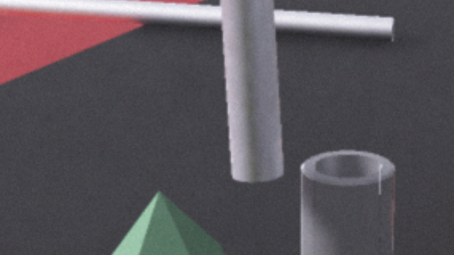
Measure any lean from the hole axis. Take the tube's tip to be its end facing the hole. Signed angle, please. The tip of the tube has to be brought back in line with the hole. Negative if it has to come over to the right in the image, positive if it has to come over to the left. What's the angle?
3.0°
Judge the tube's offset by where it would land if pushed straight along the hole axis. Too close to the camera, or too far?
Too close.
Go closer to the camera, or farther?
Farther.
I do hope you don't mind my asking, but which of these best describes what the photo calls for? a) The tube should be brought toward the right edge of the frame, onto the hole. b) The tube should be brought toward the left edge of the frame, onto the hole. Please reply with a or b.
a
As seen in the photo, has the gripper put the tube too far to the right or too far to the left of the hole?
It has put it too far to the left.
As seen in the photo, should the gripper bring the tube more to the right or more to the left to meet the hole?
It should bring it more to the right.
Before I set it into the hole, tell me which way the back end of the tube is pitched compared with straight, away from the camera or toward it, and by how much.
Away from the camera by 4.0°
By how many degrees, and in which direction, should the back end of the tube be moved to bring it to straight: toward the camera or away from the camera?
4.0°, toward the camera
